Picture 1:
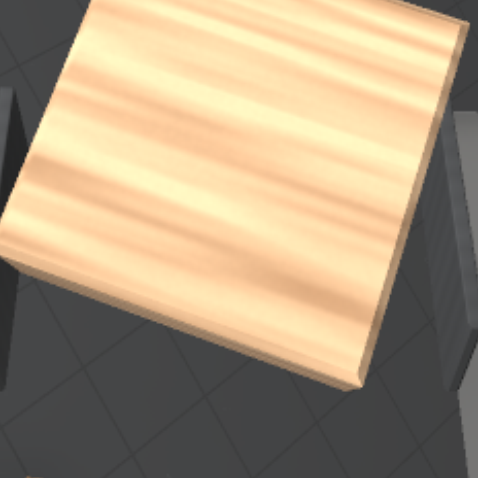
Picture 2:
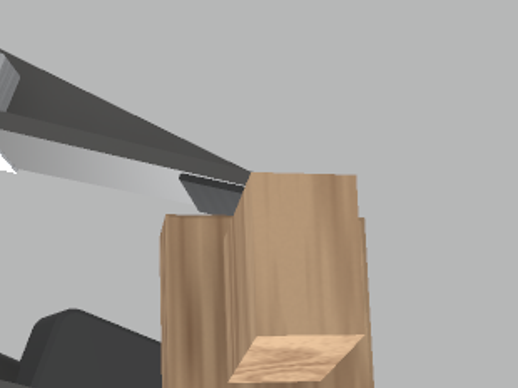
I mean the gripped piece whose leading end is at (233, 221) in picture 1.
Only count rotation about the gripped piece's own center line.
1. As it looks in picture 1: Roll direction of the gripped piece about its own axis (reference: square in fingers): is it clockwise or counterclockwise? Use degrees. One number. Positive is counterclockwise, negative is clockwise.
-19
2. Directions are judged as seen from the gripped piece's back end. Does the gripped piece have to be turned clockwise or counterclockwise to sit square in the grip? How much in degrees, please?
counterclockwise, 19 degrees
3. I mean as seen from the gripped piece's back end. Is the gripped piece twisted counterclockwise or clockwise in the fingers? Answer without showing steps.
clockwise
